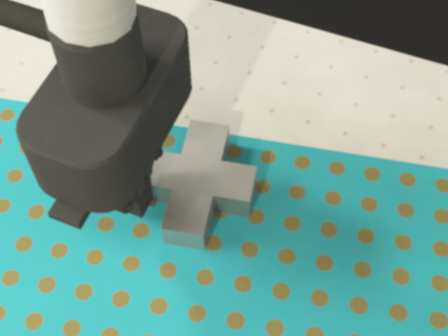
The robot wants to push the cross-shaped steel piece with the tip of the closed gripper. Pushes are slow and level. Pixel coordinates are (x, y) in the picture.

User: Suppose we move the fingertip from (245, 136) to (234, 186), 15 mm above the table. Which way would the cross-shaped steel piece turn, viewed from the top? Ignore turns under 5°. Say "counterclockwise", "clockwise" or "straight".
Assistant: clockwise
